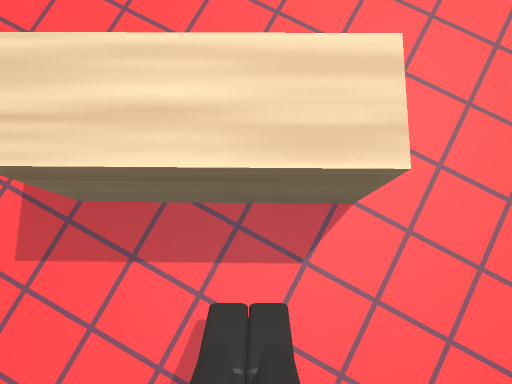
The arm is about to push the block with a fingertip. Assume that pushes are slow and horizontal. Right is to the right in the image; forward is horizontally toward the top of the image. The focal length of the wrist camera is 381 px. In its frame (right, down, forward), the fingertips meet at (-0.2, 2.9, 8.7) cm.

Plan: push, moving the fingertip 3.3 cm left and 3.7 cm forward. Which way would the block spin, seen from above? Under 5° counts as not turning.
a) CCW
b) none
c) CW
c
